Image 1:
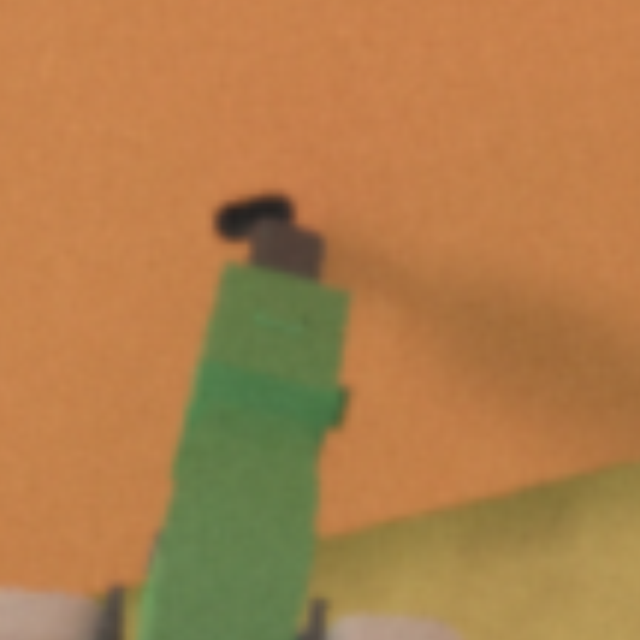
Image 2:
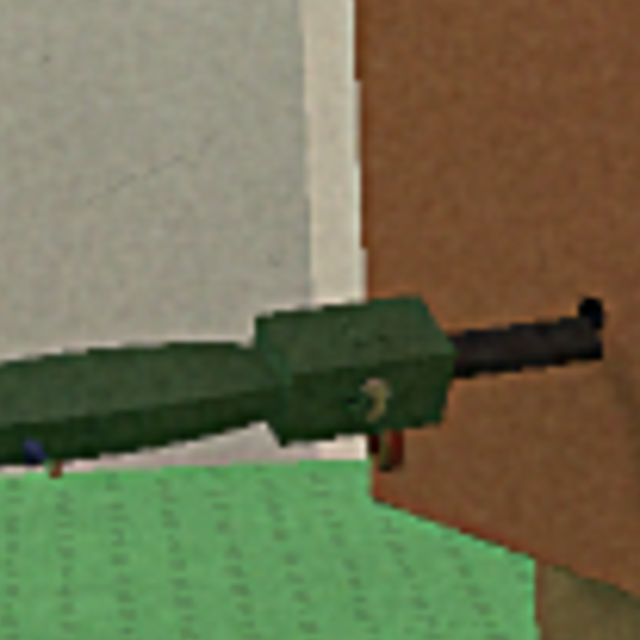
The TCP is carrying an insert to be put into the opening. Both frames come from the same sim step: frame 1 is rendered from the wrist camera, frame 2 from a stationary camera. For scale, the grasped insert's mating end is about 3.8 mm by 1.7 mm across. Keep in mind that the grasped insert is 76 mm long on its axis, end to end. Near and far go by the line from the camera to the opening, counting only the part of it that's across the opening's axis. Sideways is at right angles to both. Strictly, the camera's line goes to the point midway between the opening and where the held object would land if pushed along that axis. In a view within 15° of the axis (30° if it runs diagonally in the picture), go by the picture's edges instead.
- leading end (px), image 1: [289, 239]
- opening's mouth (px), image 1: [254, 217]
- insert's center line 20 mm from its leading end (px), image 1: [258, 408]
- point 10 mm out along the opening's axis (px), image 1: [226, 291]
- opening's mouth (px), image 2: [591, 314]
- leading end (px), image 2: [591, 338]
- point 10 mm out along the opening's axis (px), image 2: [449, 326]
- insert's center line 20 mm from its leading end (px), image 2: [309, 375]
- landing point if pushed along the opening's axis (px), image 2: [602, 337]
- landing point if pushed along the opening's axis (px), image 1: [291, 233]
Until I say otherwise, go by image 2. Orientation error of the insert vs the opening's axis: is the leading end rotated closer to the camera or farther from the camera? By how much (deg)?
2.4° farther
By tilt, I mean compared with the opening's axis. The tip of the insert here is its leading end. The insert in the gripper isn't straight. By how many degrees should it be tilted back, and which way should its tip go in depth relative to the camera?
2.4°, tip toward the camera
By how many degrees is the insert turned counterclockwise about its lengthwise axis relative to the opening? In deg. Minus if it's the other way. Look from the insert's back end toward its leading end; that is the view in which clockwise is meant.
-31.6
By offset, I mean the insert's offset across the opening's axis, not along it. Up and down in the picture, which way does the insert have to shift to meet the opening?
Up
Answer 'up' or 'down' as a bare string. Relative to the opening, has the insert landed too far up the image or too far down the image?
down
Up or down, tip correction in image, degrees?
Down 2.4°
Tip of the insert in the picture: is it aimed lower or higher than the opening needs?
higher
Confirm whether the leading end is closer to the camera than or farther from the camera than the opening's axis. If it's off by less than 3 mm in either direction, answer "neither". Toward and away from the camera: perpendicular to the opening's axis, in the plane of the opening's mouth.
neither
